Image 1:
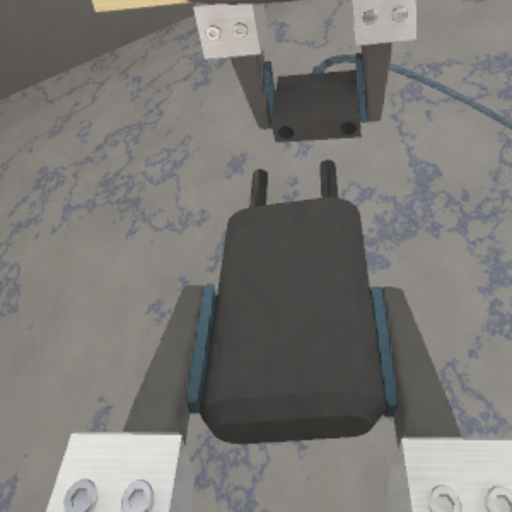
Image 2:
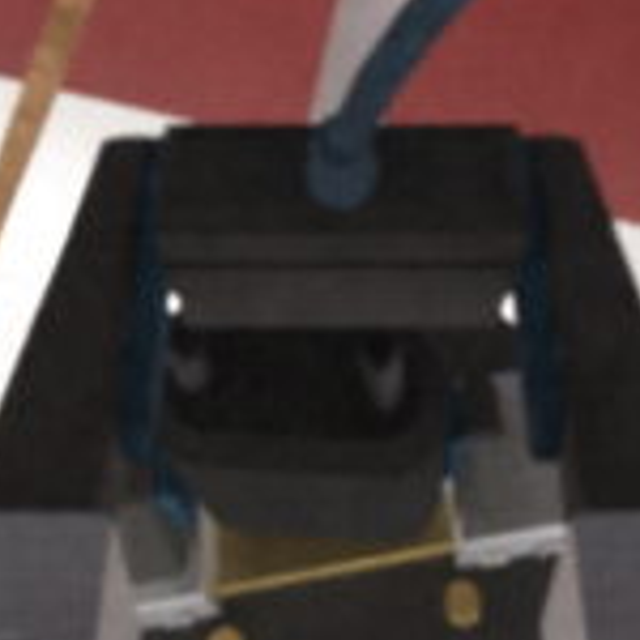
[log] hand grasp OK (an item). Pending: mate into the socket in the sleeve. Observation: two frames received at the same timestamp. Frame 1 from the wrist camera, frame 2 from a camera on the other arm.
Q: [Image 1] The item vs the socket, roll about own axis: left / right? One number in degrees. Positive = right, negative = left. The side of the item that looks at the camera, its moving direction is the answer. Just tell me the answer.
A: -3

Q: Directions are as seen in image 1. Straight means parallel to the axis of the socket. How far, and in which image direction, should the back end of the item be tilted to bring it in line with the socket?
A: 3° to the left

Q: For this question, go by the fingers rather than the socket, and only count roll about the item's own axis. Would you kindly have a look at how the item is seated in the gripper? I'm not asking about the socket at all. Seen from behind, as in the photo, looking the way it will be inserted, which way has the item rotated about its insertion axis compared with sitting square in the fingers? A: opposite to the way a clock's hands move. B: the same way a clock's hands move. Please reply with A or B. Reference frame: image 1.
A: A

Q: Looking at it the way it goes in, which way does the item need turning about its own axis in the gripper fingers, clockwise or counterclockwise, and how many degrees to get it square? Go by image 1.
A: 12° clockwise

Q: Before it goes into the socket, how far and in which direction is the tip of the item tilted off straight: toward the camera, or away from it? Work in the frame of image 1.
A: 2° away from the camera

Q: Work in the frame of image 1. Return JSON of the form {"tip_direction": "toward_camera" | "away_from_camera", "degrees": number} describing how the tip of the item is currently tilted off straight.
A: {"tip_direction": "away_from_camera", "degrees": 2}
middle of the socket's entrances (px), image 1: [316, 130]
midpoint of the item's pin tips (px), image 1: [293, 168]
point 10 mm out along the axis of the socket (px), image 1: [315, 154]
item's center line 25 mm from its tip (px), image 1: [293, 245]
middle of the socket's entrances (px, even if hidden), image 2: [341, 277]
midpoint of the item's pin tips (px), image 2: [280, 342]
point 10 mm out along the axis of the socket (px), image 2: [341, 308]
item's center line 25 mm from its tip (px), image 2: [299, 404]
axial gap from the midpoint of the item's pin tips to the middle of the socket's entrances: 16.5 mm
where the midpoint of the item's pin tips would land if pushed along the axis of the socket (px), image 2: [273, 293]
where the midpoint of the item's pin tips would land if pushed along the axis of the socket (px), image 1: [296, 128]

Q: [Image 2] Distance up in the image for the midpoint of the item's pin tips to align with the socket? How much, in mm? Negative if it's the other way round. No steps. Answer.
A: 1.3

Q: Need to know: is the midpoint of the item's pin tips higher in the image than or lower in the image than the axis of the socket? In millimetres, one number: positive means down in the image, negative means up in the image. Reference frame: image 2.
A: 1.3

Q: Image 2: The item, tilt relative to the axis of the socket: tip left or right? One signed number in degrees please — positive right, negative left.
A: -3
